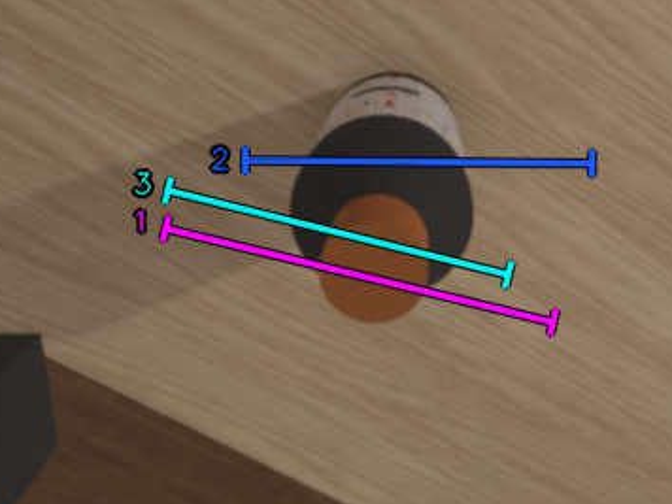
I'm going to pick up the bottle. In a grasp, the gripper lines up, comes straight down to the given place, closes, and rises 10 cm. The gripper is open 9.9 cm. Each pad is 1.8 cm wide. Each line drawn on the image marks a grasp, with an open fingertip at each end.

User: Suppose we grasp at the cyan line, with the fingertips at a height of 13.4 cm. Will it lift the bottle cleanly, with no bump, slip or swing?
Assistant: Yes.
